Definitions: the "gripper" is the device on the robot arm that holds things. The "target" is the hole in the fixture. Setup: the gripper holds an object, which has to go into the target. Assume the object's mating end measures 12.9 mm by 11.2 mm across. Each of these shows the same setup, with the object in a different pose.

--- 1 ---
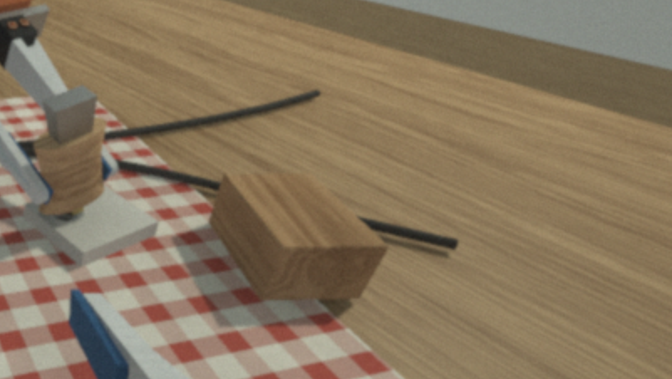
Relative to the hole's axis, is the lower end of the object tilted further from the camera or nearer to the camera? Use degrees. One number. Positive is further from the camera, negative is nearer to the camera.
9

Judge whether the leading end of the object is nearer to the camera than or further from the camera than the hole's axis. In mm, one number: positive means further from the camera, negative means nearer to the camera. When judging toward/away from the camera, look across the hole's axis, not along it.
2.9

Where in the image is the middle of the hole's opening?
(64, 213)

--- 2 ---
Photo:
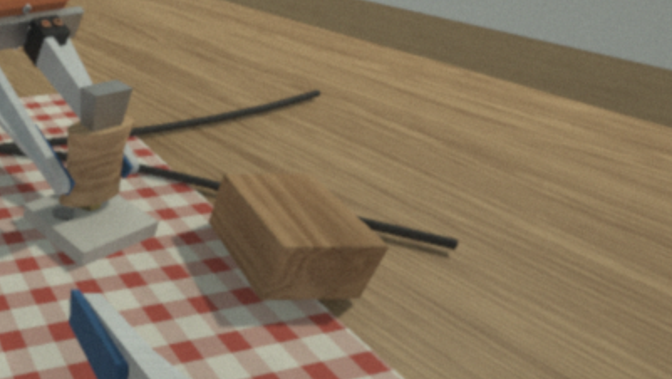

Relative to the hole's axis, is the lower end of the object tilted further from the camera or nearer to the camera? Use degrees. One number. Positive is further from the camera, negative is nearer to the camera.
0

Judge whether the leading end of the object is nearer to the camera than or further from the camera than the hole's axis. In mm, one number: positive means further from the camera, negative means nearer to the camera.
10.5

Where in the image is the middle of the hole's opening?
(64, 213)

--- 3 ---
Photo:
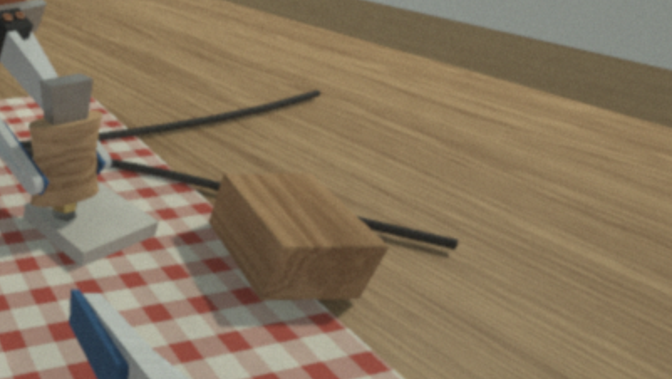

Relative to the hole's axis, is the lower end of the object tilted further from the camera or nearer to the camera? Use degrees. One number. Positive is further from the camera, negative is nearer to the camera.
-5

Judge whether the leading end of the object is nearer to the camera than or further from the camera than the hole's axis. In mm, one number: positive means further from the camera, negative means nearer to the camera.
-3.1

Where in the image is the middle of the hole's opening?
(64, 213)
